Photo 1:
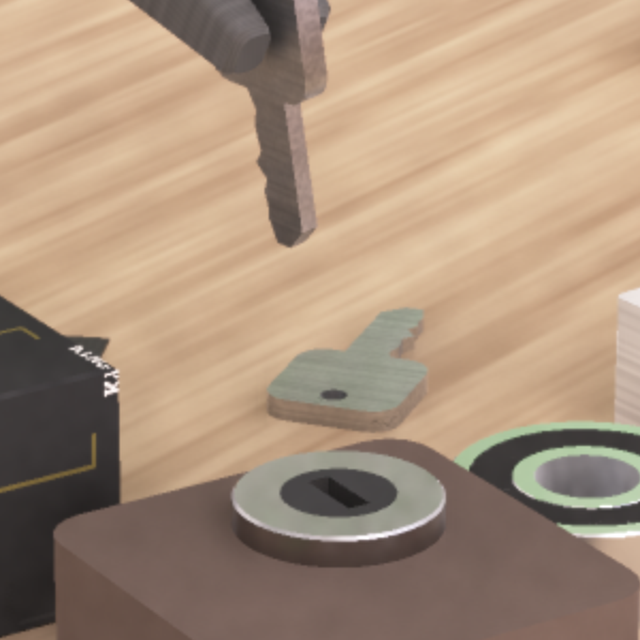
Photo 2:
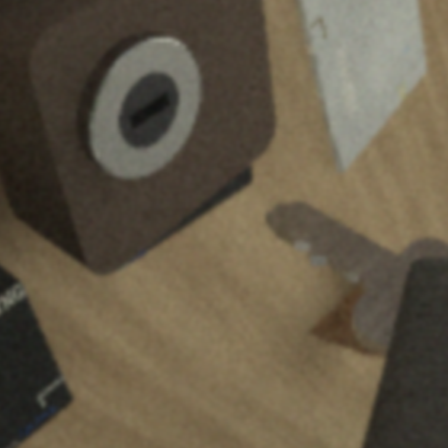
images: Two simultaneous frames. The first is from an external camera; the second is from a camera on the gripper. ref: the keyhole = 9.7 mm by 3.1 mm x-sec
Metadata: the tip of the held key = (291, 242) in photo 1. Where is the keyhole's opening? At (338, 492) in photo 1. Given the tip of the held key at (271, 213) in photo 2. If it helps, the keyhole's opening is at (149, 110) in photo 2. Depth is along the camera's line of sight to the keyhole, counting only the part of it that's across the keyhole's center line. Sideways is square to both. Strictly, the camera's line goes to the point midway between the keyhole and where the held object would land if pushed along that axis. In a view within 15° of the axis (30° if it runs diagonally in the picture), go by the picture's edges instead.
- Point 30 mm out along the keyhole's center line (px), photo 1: (339, 272)
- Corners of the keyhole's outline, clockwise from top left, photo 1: (307, 482), (328, 476), (369, 503), (349, 508)
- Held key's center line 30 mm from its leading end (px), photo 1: (259, 18)
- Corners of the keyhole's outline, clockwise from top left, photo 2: (128, 116), (167, 90), (169, 104), (131, 130)
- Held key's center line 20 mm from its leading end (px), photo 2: (377, 276)
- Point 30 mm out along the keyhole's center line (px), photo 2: (279, 171)
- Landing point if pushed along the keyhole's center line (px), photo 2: (129, 141)
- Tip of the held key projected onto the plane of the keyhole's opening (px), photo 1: (291, 482)
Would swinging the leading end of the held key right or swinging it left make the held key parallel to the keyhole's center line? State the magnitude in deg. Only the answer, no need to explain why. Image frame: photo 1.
Left, 7°
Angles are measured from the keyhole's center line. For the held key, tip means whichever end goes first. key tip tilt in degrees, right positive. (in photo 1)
7
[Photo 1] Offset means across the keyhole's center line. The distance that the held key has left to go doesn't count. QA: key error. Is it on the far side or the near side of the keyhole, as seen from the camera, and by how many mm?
Far side, 3.2 mm
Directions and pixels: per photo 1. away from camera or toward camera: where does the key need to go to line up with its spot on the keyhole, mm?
toward camera, 3.2 mm
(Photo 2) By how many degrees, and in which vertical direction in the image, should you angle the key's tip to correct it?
6° down
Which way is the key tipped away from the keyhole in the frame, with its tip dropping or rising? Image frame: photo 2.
rising
